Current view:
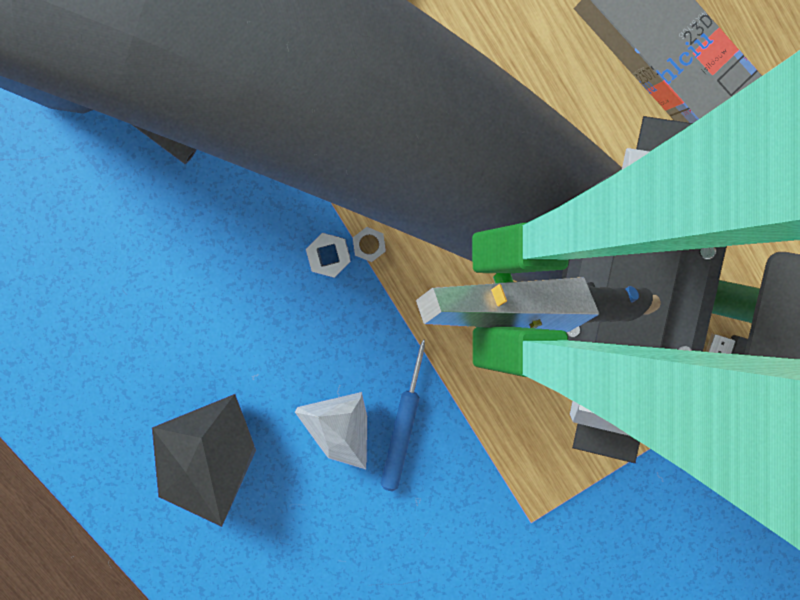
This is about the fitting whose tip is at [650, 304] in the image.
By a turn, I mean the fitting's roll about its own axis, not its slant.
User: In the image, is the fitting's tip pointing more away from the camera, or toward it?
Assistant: away
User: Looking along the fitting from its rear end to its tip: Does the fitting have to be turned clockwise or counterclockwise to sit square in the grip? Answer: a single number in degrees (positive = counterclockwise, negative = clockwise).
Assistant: -26.7
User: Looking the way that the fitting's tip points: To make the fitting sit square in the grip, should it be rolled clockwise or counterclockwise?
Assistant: clockwise
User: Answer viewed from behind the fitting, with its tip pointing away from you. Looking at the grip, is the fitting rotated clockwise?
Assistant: no
